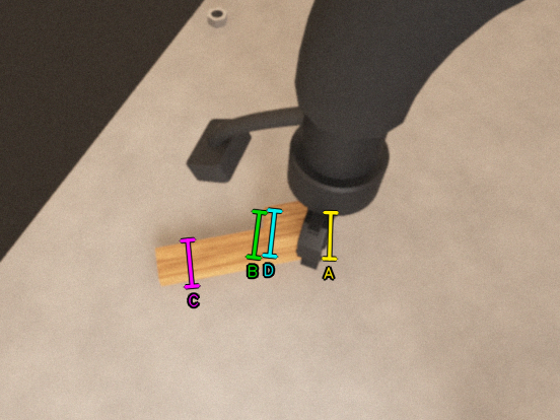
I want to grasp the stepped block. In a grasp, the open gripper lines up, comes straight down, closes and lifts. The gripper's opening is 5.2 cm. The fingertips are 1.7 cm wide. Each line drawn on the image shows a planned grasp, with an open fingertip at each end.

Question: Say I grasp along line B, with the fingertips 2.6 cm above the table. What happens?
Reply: It slips out as the fingers close.
